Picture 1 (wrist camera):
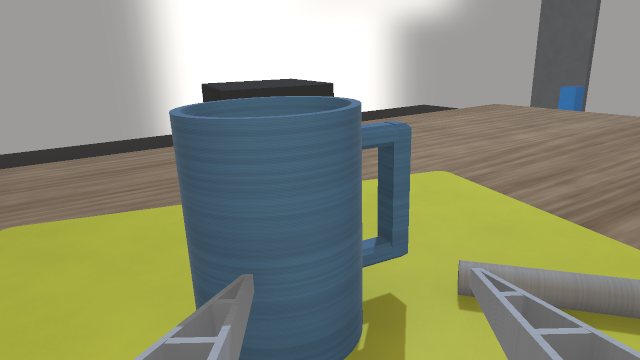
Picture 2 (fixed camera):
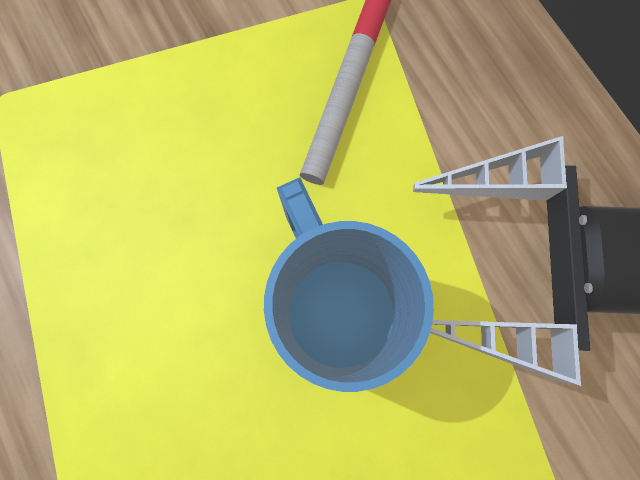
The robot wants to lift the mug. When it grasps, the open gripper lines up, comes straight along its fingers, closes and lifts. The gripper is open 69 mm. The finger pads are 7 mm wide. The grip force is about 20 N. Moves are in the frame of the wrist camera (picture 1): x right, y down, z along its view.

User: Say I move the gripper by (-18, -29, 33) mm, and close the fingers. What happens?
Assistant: A finger hits the mug on the way in.
